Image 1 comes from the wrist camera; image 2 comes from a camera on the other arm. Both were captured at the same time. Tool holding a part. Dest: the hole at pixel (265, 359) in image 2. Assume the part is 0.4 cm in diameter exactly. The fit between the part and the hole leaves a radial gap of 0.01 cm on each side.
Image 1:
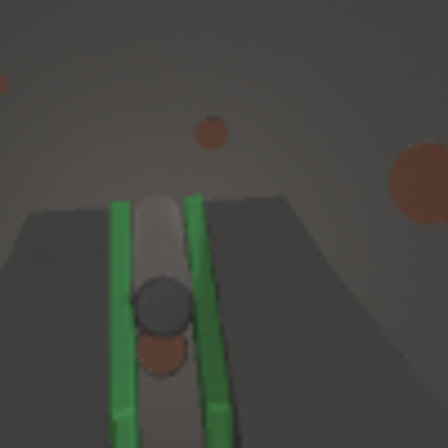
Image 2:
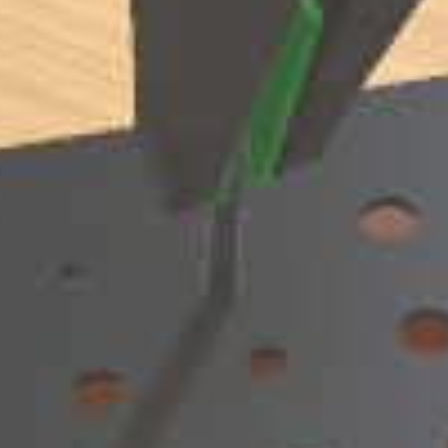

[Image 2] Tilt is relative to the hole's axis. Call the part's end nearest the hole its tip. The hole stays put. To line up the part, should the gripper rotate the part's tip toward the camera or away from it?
Rotate the tip 8° toward the camera.
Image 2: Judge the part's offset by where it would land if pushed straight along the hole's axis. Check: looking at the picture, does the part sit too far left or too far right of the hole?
Too far left
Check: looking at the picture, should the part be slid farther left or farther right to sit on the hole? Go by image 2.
Farther right
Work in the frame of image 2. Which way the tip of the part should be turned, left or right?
It should be turned to the right.
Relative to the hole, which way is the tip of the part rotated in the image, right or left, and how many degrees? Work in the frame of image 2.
Left, 4 degrees
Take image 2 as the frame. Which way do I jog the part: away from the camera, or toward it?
toward
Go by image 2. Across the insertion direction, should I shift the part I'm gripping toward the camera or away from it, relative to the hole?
I should shift it toward the camera.
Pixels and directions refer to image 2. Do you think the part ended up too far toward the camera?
No
